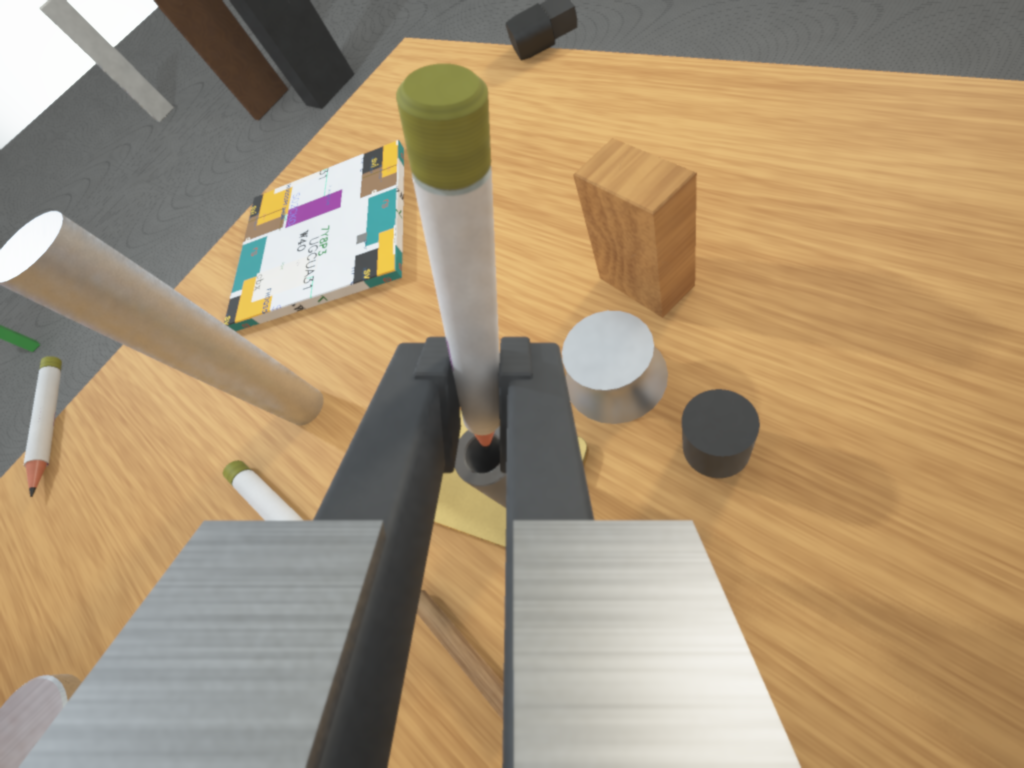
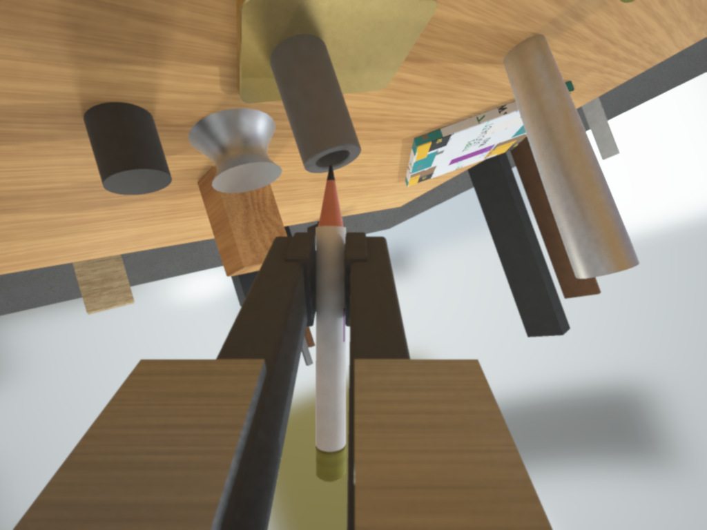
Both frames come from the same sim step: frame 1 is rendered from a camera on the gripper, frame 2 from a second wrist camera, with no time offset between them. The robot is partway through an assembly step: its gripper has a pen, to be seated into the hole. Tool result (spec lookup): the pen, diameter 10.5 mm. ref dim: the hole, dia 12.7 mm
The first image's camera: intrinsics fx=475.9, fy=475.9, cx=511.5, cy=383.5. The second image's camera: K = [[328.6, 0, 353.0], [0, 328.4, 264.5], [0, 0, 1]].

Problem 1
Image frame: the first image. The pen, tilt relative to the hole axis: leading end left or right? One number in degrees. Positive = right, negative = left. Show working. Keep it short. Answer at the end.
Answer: Leading end at (486, 448)
50 mm back along its center line: (475, 360)
If it were straight, that would be at (403, 375)
The difference has a component of 66.5 px right
At about 4.21 px/mm, that's 66.5 / 4.21 = 15.8 mm
Its back end leans asin(15.8 / 50) = 18° that way, so its leading end points left
Answer: -18
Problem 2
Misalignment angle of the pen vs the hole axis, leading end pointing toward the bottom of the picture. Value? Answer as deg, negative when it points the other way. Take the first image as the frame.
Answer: 3
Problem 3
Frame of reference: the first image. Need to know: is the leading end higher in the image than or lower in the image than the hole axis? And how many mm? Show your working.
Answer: Leading end at (486, 448), hole at (483, 452)
Gap along the axis ≈ 1.2 mm
Pushed straight in, it lands at (487, 449)
Its miss has a component of 3.2 px toward the top of the picture
Scale that way ≈ 3.08 px/mm
Offset = 3.2 / 3.08 = 1.0 mm
Answer: higher, 1.0 mm
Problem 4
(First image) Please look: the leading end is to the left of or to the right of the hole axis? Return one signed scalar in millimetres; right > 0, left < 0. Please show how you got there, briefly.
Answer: Leading end at (486, 448), hole at (483, 452)
Gap along the axis ≈ 1.2 mm
Pushed straight in, it lands at (487, 449)
Its miss has a component of 4.0 px right
Scale that way ≈ 3.03 px/mm
Offset = 4.0 / 3.03 = 1.3 mm
Answer: 1.3
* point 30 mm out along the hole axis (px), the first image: (440, 416)
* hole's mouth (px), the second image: (333, 160)
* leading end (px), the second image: (330, 165)
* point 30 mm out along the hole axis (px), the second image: (360, 241)
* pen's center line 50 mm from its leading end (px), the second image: (330, 308)
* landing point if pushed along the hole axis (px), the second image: (329, 162)
